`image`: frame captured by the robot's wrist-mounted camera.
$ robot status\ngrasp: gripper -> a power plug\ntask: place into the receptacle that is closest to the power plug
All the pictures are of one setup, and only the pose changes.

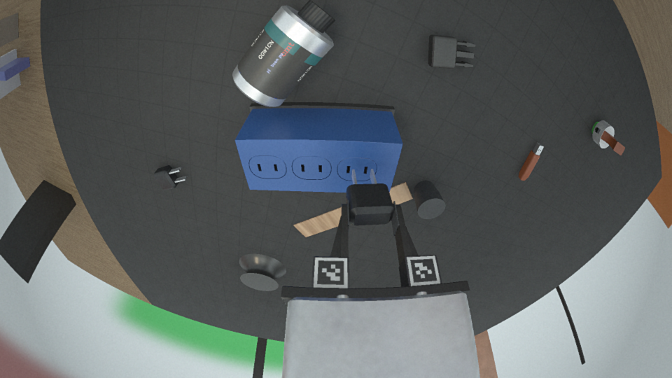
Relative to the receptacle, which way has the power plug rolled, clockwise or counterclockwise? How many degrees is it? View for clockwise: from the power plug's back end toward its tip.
Counterclockwise, 0.8 degrees

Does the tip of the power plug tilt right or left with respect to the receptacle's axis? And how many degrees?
Left, 4.5 degrees

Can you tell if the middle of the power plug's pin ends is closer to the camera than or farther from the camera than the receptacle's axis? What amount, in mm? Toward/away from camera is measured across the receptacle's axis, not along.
Closer, 6.0 mm

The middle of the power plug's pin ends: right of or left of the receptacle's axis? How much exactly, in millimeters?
Right, 3.5 mm

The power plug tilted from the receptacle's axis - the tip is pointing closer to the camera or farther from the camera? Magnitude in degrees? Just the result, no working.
Farther, 3.1 degrees

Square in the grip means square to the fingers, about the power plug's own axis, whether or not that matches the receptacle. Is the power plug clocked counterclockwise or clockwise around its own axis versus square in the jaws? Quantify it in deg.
Counterclockwise, 0.1 degrees

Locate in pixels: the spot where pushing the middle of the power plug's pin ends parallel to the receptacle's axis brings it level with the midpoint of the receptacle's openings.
[361, 163]

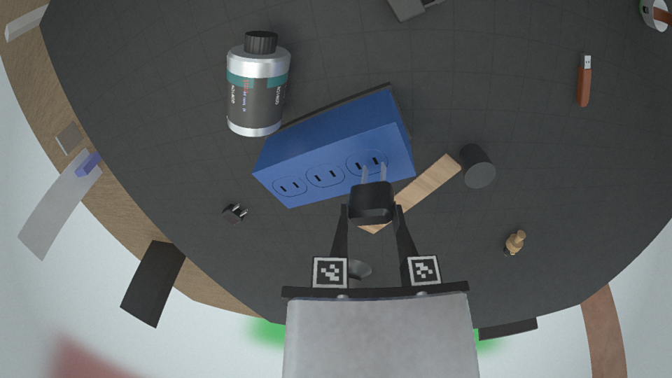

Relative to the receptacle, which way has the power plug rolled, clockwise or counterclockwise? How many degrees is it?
Clockwise, 1.2 degrees

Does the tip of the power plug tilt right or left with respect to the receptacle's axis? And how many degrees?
Right, 5.8 degrees

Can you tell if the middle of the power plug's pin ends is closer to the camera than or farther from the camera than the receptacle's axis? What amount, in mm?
Closer, 2.3 mm

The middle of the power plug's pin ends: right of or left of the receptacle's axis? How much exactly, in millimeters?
Right, 5.4 mm

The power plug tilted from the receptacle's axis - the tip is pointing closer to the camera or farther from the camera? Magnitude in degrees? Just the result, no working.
Closer, 3.9 degrees

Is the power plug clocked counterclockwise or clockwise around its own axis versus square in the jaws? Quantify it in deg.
Counterclockwise, 28.0 degrees

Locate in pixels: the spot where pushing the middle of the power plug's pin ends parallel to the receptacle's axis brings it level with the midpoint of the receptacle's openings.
[374, 160]

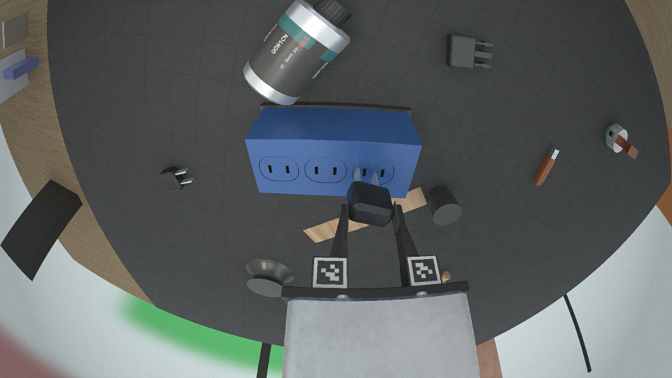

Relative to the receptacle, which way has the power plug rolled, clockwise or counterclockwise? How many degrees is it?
Clockwise, 16.8 degrees

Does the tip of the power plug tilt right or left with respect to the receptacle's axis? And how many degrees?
Left, 2.8 degrees

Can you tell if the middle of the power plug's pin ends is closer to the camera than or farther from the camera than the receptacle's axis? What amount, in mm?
Closer, 1.1 mm

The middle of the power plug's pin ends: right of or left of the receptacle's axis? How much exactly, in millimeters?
Left, 5.7 mm

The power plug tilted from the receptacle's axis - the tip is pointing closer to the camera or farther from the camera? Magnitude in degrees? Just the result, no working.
Farther, 3.8 degrees

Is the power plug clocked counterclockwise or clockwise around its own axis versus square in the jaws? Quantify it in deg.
Clockwise, 16.9 degrees

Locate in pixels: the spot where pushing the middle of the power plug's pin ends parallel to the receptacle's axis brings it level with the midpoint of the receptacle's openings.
[365, 172]

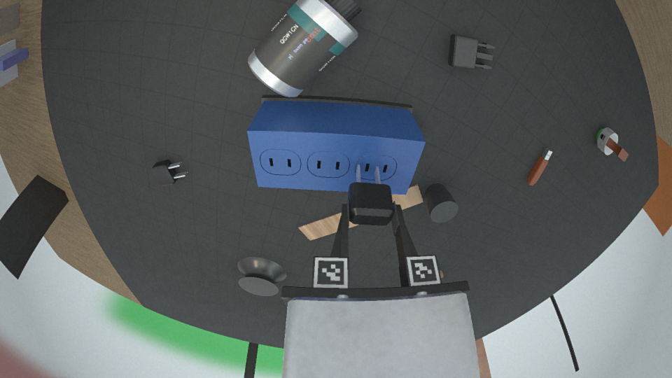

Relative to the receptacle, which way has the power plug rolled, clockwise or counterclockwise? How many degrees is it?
Clockwise, 0.7 degrees

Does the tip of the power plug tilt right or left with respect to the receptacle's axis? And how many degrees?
Right, 2.2 degrees

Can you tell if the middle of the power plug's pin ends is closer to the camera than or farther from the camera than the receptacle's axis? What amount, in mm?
Closer, 3.6 mm

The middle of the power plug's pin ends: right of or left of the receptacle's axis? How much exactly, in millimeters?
Left, 6.1 mm

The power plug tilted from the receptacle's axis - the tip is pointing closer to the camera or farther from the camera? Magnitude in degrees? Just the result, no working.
Closer, 4.0 degrees

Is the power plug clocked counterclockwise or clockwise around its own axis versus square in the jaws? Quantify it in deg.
Clockwise, 3.5 degrees

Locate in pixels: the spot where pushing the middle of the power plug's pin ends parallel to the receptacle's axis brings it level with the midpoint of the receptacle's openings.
[366, 165]

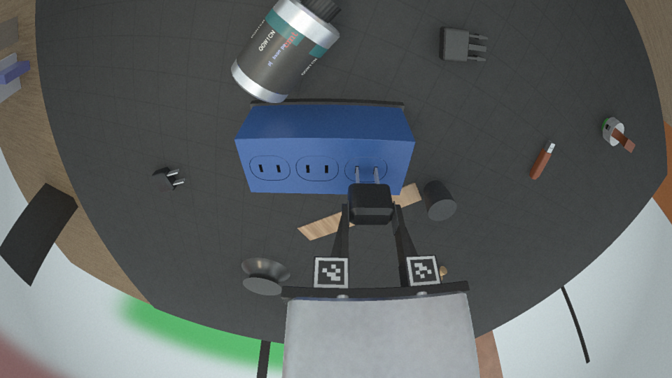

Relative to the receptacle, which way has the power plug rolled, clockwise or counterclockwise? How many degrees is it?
0.0 degrees

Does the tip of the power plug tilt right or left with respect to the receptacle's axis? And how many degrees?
0.0 degrees

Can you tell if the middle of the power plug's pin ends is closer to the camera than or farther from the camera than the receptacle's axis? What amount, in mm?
0.0 mm

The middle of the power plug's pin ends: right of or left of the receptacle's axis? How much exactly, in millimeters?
0.0 mm

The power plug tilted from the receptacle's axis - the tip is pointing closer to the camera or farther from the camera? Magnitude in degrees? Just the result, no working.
0.0 degrees

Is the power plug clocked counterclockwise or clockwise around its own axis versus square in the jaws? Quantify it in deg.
0.0 degrees

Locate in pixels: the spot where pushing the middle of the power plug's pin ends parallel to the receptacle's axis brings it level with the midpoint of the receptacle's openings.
[366, 170]

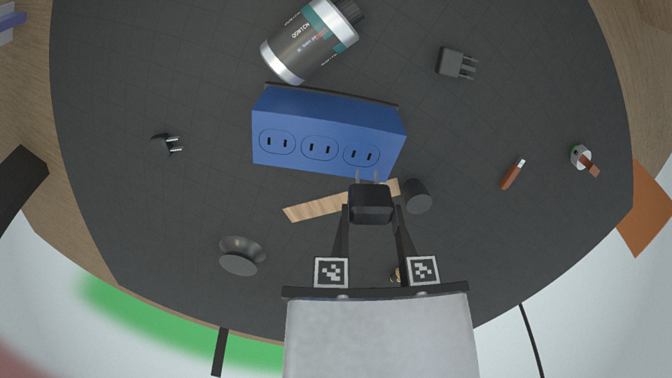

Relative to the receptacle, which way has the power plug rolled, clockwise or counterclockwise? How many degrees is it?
Counterclockwise, 10.0 degrees

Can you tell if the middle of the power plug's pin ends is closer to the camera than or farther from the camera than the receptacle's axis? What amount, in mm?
Closer, 5.9 mm

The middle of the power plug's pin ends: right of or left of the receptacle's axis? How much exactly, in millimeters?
Right, 2.0 mm

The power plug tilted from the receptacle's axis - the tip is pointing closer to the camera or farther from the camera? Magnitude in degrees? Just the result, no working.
Farther, 3.2 degrees

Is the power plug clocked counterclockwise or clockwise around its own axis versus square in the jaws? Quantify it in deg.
0.0 degrees

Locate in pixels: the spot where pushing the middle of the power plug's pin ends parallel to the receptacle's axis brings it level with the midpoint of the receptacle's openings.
[363, 149]

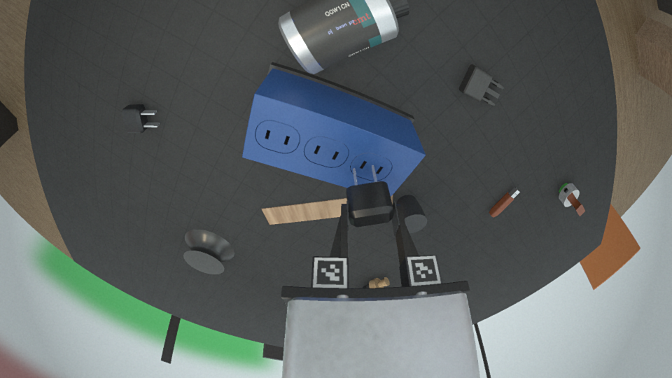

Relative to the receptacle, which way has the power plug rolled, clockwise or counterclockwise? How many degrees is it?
Counterclockwise, 33.4 degrees

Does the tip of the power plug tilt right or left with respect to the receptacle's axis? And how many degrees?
Left, 2.6 degrees

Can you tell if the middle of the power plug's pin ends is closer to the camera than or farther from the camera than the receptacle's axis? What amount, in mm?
Closer, 1.5 mm

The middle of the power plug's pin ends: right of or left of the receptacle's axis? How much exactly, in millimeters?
Left, 5.4 mm

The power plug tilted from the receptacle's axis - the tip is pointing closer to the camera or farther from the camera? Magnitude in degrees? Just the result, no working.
Closer, 1.5 degrees

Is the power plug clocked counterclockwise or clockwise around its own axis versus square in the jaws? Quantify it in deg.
Counterclockwise, 12.1 degrees

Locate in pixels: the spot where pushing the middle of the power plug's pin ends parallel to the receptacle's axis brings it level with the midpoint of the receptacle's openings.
[363, 167]
